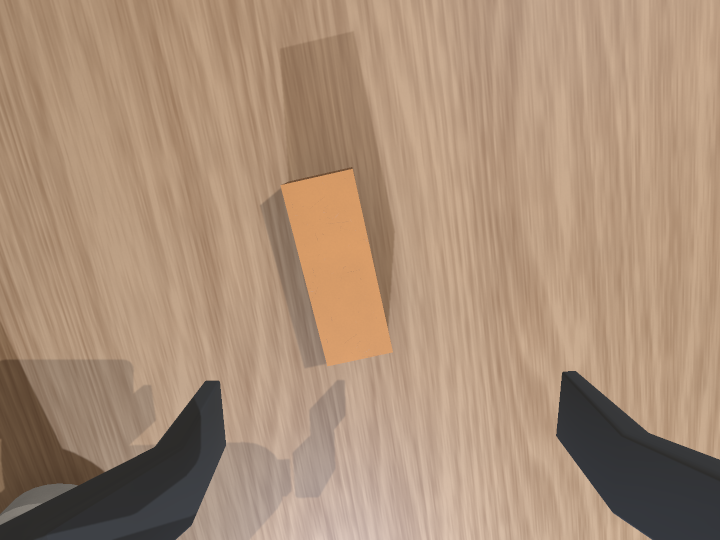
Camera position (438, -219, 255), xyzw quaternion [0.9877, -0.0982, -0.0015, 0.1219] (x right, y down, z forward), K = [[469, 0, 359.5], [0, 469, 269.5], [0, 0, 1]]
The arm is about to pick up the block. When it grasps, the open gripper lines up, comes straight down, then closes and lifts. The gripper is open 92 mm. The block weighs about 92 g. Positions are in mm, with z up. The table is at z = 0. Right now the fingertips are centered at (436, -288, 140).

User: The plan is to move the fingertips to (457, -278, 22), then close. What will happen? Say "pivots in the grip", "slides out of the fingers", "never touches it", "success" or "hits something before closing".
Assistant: hits something before closing

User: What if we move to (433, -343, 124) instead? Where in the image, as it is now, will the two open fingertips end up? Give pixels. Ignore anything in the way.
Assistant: (271, 535) and (544, 526)

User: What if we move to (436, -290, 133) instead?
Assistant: (232, 409) and (549, 400)
